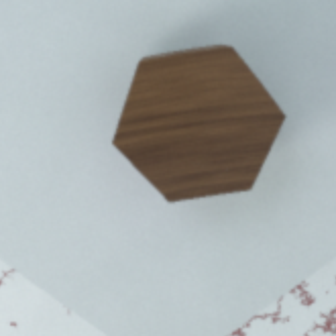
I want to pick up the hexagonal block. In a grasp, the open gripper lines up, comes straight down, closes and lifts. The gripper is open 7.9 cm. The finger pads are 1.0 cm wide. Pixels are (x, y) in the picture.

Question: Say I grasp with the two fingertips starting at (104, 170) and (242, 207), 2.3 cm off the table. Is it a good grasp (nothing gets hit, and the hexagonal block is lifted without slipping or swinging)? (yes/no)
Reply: no
